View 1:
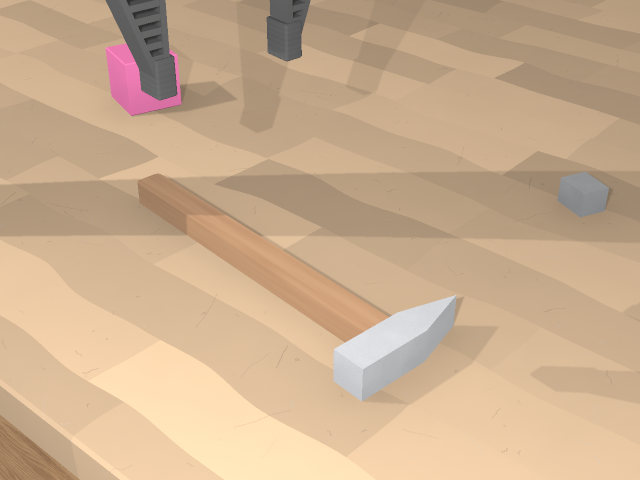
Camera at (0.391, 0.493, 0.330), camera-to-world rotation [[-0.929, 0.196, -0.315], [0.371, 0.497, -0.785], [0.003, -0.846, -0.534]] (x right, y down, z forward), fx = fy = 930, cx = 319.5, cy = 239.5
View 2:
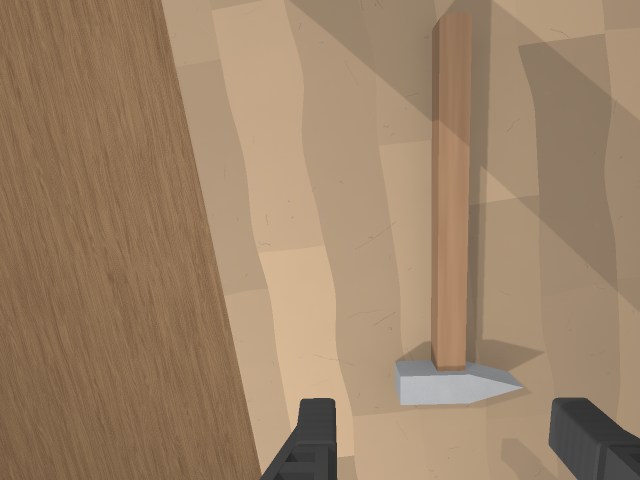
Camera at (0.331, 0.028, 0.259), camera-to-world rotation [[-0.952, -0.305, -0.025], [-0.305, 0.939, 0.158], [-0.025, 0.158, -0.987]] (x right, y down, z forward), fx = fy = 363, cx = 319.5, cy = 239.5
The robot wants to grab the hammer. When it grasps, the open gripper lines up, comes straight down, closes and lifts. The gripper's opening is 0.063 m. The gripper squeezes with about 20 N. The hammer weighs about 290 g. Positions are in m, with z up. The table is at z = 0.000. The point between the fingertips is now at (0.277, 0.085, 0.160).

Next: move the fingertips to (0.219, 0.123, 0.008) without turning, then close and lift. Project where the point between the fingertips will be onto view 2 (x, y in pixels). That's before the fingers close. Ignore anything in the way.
(435, 353)

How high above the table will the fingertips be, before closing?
0.008 m

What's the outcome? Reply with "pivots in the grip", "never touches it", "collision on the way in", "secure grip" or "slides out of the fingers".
secure grip

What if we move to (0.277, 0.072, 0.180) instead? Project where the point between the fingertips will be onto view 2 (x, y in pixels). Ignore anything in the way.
(489, 429)
